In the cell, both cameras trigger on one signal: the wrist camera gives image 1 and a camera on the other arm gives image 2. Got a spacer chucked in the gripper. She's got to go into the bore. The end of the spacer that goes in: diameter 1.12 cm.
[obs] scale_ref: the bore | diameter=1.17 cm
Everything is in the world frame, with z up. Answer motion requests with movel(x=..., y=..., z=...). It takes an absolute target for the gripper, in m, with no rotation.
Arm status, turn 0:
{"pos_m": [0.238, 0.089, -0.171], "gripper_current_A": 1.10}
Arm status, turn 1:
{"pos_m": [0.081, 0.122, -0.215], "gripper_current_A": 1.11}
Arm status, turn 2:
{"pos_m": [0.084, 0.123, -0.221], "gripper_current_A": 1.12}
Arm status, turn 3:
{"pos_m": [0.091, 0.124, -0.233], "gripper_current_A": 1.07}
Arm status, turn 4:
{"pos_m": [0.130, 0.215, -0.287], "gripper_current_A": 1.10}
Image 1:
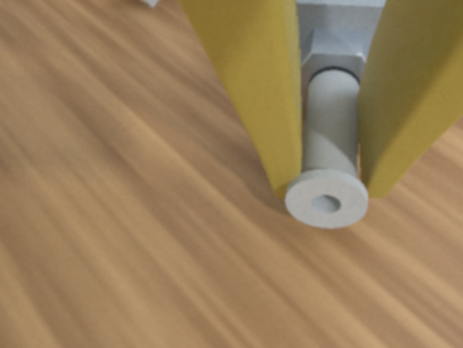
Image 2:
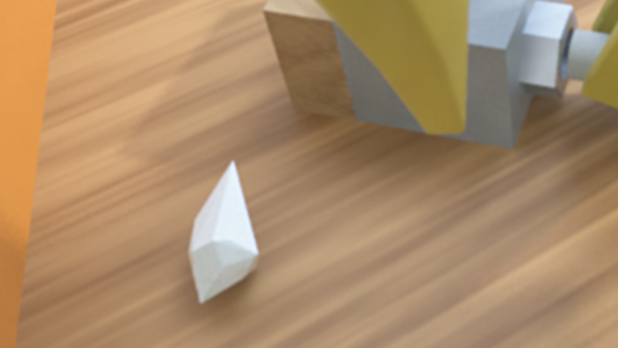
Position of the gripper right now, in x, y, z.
[0.130, 0.215, -0.287]
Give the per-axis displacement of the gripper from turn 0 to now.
[-0.108, 0.126, -0.116]
